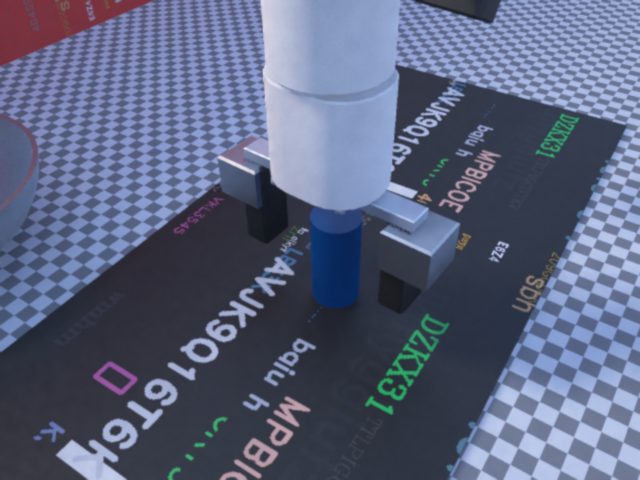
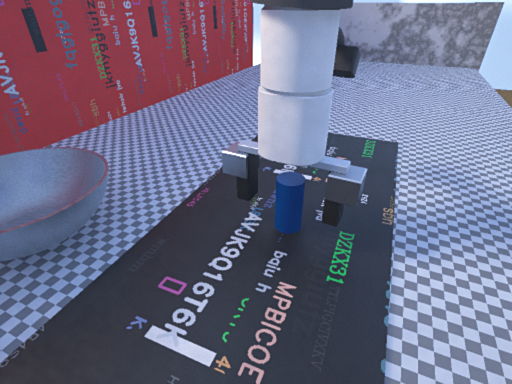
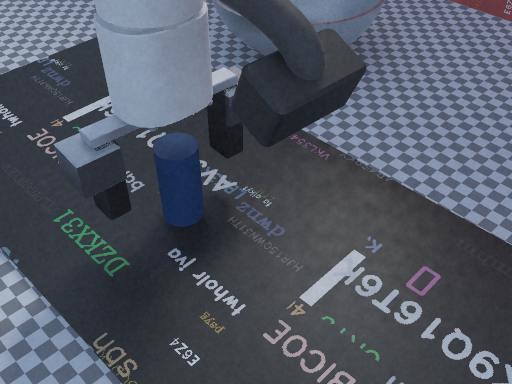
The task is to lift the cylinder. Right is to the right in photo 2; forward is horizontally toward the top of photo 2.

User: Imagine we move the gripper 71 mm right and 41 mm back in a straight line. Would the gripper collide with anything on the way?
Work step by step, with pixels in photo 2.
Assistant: Path of the gripper's tip: (287, 206) to (384, 237)
Height above the table: 25 mm to 25 mm
After 21 mm, a finger hits the cylinder at (277, 198).
Answer: Yes.
